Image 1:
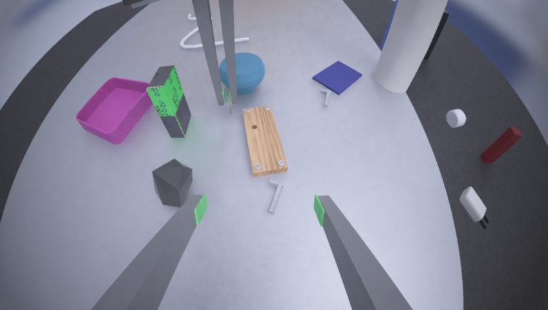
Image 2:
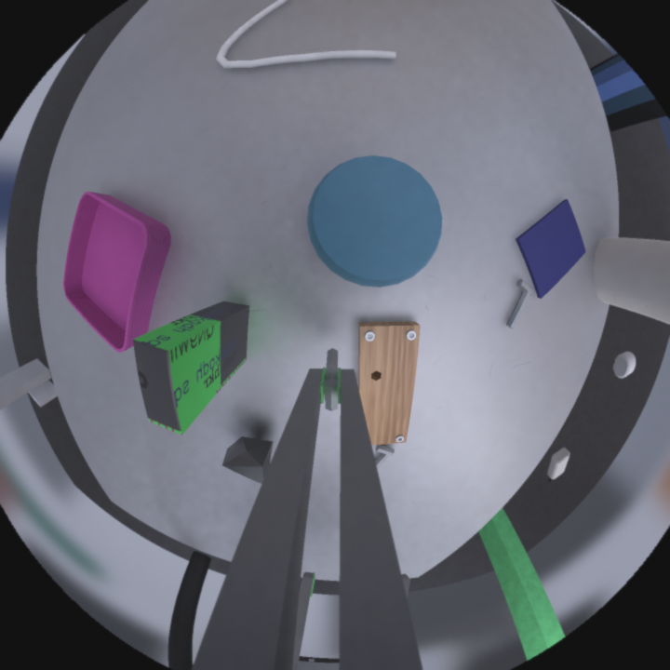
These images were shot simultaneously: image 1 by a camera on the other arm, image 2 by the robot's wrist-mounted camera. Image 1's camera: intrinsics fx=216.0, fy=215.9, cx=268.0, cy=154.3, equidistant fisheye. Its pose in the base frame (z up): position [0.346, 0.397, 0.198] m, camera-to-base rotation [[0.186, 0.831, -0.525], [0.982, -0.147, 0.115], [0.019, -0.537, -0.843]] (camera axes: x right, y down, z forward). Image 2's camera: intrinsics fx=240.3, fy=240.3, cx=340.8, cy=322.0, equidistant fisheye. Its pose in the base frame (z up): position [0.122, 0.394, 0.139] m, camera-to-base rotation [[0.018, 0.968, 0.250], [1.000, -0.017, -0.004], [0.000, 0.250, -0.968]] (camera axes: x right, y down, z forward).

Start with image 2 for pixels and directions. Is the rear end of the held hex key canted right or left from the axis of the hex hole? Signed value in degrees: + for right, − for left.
-1
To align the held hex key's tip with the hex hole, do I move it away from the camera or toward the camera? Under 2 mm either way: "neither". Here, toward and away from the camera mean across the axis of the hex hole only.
away
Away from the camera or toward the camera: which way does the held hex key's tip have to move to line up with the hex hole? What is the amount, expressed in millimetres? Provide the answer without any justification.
away, 22.1 mm
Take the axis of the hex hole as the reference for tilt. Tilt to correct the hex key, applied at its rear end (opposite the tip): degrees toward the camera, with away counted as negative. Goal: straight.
9°
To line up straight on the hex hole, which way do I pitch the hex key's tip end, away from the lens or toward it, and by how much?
Away from the lens, 9°
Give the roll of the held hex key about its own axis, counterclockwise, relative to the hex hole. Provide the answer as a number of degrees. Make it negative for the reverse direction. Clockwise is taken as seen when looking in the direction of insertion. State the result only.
-1
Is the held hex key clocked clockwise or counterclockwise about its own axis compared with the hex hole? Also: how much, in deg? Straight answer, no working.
clockwise, 1°
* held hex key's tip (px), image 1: (229,113)
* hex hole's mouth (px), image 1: (254,127)
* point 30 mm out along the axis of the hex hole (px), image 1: (253,108)
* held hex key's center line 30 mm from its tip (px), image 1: (227,96)
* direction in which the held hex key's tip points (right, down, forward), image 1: [-0.05, 0.41, 0.91]
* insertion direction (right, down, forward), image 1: [-0.02, 0.54, 0.84]
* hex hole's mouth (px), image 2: (376,375)
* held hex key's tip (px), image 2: (332,352)
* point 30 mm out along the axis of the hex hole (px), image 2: (384,402)
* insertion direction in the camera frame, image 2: [0.00, -0.25, 0.97]
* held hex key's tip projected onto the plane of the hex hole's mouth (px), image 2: (333,347)
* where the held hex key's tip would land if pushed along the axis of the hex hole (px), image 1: (230,118)
